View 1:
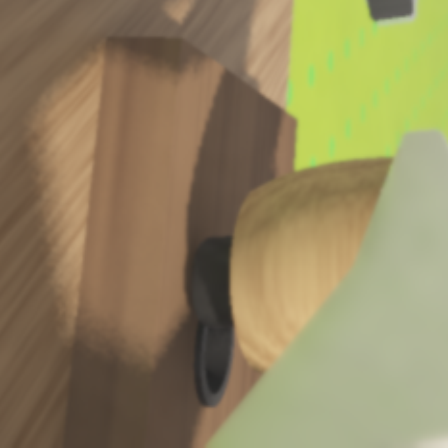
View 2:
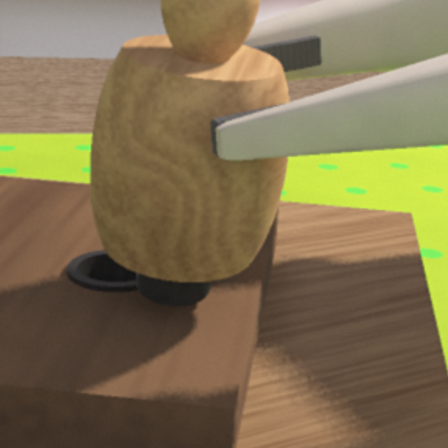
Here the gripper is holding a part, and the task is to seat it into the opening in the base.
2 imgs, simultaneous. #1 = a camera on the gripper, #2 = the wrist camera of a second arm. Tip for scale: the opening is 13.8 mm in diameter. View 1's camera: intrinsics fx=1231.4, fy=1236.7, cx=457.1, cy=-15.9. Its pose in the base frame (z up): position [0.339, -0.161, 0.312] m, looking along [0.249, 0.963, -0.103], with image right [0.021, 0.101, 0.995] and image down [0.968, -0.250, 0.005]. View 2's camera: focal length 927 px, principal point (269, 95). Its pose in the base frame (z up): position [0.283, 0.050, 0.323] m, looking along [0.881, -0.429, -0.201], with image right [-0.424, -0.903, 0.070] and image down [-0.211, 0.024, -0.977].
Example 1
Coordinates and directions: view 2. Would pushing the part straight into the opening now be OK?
Not yet. Tilt the part's back end 4° left and 6° away from the camera, pivoting on its tip. Shift the part 10.2 mm left and 11.4 mm away from the camera. Then guide it straight in.
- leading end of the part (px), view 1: (207, 282)
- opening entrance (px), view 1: (218, 346)
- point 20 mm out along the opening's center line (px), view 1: (347, 351)
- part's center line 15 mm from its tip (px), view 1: (306, 276)
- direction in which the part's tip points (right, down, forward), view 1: [-0.98, 0.10, 0.16]
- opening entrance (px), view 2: (116, 267)
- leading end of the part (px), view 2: (172, 287)
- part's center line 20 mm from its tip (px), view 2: (186, 181)
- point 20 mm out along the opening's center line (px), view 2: (120, 162)
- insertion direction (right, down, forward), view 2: [-0.07, 0.98, 0.20]
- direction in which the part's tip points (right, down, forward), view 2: [-0.14, 0.95, 0.29]
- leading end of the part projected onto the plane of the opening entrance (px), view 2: (172, 293)
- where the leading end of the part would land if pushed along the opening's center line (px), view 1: (200, 282)
